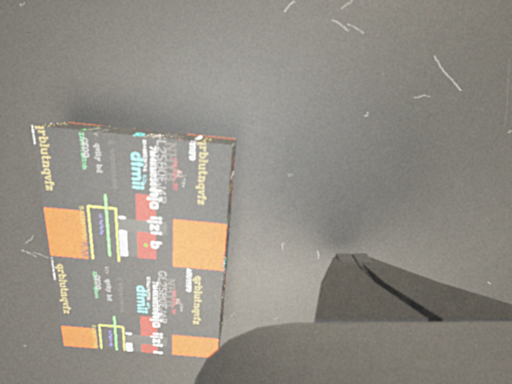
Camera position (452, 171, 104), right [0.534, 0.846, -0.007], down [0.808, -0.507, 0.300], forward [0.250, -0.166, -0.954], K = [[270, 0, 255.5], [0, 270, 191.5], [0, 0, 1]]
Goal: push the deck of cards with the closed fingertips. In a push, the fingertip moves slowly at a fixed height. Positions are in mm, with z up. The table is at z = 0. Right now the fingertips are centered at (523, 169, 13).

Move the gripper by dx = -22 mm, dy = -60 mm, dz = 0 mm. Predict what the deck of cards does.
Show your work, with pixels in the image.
The push goes from (349, 269) to (191, 297).
In the image, it goes mostly left.
The center of mass is at (147, 246). Projected to the push's height, it's at (142, 251).
The push's line passes below the center of mass.
Pushing left, below the center of mass, turns it clockwise.
Answer: It slides, and turns clockwise by about 20° (seen from above).
